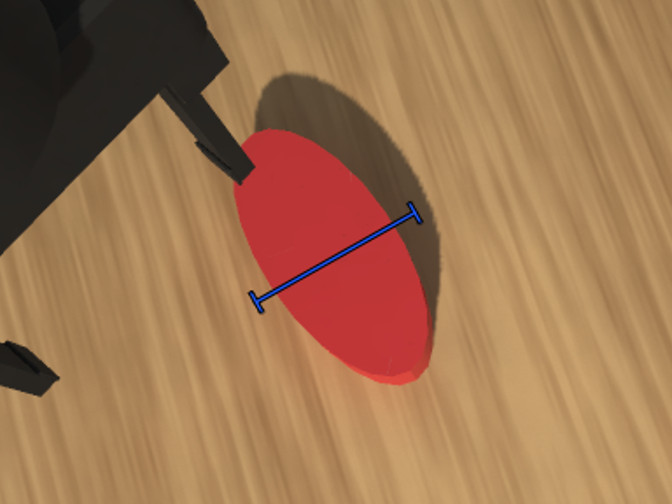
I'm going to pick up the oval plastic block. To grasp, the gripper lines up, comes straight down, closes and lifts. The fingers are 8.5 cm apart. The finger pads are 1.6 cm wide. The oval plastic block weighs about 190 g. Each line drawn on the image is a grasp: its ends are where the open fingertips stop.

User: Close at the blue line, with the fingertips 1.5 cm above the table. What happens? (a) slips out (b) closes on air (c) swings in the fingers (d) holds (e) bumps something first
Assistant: d
